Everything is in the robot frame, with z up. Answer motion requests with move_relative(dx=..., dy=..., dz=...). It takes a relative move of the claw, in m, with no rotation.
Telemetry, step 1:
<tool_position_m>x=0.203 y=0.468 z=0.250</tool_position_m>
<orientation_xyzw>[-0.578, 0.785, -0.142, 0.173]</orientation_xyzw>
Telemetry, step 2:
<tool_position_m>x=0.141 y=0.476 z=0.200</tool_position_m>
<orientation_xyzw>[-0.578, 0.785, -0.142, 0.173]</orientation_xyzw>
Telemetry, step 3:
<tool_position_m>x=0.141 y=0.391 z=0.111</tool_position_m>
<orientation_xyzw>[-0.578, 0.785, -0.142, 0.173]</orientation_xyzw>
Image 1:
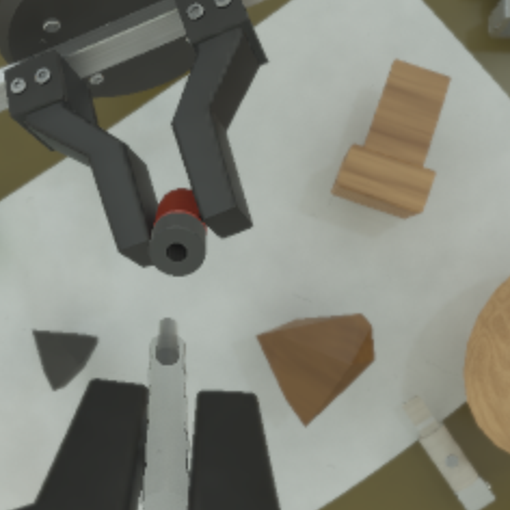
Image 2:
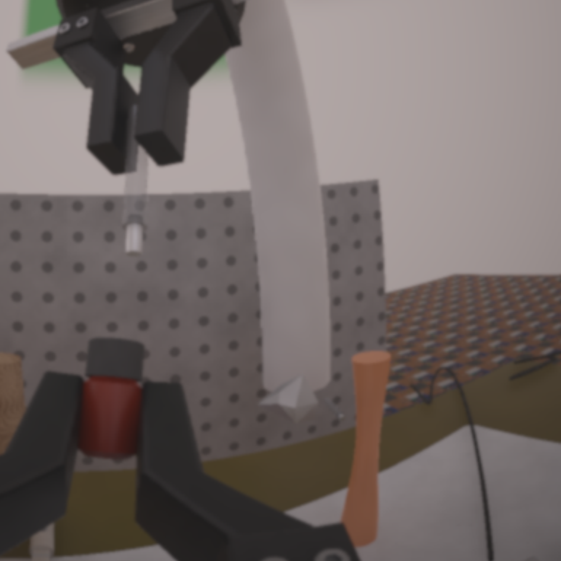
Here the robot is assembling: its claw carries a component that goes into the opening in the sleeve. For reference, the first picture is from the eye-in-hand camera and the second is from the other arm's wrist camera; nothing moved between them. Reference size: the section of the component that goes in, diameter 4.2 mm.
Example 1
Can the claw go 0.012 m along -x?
move_relative(dx=-0.012, dy=0.000, dz=0.000)
